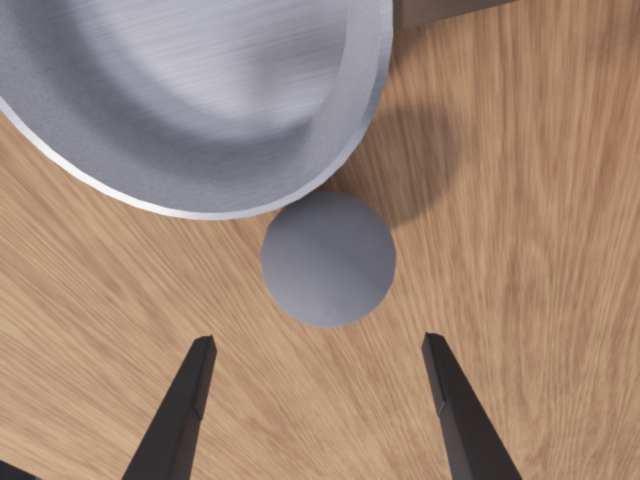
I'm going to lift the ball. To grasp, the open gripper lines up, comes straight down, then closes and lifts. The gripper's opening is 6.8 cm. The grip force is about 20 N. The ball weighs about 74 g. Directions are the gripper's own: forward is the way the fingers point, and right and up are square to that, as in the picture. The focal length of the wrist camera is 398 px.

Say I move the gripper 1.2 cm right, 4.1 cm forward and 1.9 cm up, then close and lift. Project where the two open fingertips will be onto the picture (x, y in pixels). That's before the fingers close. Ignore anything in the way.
(257, 219) and (439, 217)

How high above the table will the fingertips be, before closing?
4.7 cm

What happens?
The fingers miss it, and close on air.

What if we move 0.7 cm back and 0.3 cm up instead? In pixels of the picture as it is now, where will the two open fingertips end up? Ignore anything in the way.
(209, 355) and (429, 352)

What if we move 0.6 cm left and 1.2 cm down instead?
(203, 364) and (399, 361)

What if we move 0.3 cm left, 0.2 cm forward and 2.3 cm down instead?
(218, 375) and (403, 373)
